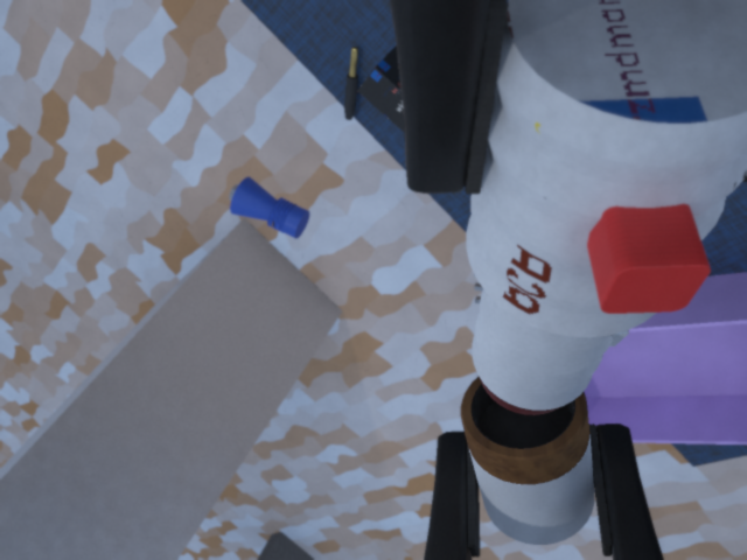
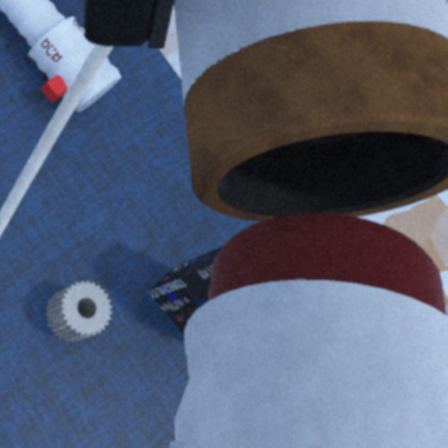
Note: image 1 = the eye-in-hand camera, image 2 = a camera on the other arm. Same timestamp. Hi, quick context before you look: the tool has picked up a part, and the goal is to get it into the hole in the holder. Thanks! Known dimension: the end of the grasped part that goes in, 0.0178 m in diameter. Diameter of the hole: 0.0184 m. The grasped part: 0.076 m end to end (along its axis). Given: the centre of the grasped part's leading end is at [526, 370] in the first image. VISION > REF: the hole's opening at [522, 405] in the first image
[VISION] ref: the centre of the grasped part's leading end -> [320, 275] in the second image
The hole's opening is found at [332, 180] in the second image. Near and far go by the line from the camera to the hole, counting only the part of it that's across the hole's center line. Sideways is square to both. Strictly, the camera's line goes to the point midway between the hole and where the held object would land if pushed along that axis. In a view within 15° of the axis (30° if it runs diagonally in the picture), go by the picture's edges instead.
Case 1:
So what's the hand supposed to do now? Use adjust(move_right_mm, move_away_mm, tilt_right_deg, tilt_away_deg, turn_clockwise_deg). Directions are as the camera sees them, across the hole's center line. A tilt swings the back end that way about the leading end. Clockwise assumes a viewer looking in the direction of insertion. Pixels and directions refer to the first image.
adjust(-1.8, -1.6, -12, 17, 0)
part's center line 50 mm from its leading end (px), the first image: [587, 197]
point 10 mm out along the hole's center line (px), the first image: [516, 370]
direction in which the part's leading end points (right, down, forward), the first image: [0.03, 0.53, 0.85]
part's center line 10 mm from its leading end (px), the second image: [322, 388]
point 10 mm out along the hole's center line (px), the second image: [354, 296]
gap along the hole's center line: 7.7 mm
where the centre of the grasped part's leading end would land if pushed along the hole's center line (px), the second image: [306, 187]
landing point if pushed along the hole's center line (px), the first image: [530, 397]

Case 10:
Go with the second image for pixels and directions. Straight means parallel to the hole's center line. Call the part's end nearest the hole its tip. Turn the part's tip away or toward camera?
toward

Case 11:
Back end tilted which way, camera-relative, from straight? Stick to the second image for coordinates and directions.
Toward the camera.
